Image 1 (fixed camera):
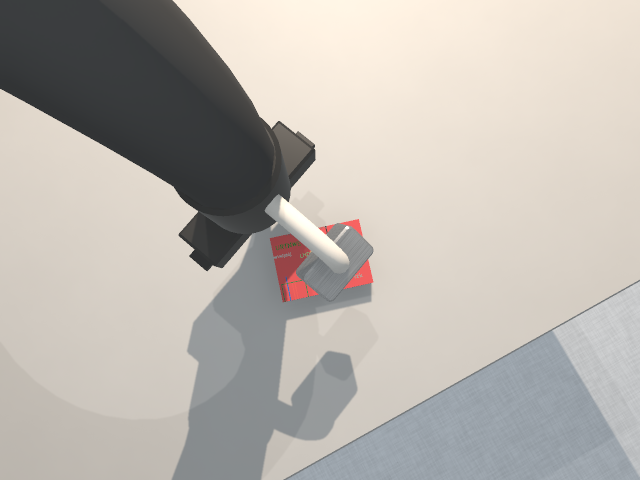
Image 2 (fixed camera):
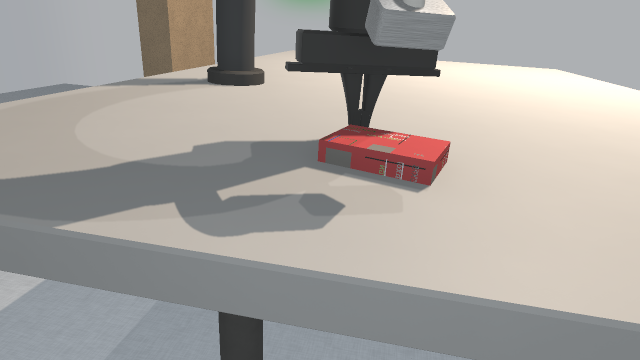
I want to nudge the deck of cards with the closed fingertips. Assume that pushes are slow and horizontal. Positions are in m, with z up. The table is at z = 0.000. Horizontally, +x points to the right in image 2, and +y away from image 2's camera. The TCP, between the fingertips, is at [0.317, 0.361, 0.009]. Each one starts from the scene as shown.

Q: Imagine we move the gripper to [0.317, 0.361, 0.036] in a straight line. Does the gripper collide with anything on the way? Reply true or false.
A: false

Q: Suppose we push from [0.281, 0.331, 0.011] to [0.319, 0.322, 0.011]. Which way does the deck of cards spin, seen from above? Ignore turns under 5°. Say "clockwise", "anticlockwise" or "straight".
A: clockwise

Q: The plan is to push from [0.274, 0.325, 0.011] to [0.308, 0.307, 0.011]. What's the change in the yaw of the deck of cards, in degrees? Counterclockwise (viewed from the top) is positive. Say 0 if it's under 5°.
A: 0

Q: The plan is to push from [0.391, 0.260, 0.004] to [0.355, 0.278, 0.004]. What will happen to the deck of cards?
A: It slides along with almost no turn.

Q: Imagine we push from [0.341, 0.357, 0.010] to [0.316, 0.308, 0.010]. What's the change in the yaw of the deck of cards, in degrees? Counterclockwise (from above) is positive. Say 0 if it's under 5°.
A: 26

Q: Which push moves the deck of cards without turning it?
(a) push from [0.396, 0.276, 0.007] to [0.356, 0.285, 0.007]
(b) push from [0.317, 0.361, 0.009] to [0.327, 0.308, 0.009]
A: (a)

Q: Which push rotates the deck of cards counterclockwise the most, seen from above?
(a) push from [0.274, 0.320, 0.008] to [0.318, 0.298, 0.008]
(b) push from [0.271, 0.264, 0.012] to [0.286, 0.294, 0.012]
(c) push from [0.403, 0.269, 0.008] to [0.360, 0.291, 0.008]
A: (c)

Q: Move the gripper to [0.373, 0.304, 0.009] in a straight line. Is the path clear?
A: No.
